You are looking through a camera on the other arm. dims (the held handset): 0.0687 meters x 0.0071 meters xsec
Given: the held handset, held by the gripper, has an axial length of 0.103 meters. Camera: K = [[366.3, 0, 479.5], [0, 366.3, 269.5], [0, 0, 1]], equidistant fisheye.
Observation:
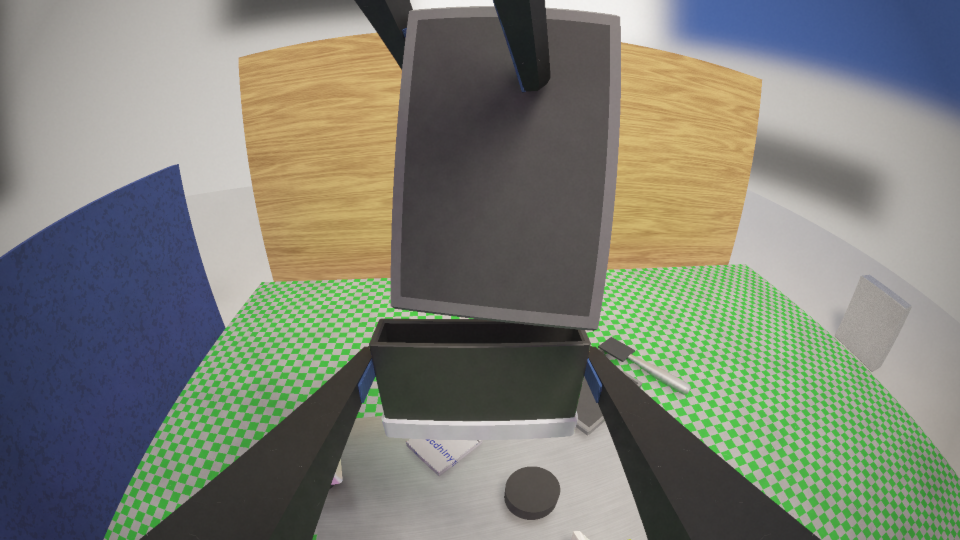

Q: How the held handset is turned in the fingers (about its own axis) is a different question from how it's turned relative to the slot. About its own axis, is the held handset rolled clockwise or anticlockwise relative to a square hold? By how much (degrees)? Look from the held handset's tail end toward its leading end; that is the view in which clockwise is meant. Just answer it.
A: 31° anticlockwise

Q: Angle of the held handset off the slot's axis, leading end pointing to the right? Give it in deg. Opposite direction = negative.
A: -3

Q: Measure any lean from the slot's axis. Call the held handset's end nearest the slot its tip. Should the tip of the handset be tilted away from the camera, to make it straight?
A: Yes

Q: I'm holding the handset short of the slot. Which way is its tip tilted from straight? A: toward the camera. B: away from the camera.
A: A

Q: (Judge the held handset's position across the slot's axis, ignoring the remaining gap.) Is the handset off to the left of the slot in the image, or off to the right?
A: It's off to the right.

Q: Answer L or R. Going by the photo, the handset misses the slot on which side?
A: R

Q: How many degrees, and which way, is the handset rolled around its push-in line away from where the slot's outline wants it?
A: 10° clockwise.

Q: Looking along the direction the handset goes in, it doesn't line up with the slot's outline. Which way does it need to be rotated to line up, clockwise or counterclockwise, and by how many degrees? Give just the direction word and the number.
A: counterclockwise 10

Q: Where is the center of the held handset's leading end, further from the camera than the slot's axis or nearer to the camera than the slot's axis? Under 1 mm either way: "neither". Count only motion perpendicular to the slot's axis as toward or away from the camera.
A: Nearer

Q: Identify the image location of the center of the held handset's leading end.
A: [492, 318]

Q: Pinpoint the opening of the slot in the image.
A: [480, 331]

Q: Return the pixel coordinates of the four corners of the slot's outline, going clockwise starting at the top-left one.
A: [384, 321], [574, 320], [582, 339], [377, 340]

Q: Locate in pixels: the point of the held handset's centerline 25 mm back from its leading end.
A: [498, 243]

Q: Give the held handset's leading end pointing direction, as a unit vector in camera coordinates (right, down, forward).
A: [-0.07, 0.97, 0.21]

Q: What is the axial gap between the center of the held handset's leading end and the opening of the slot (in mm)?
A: 12

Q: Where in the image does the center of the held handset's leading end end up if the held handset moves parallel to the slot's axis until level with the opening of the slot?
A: [491, 347]

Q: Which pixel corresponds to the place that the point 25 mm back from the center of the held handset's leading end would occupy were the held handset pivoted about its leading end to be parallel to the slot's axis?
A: [493, 247]
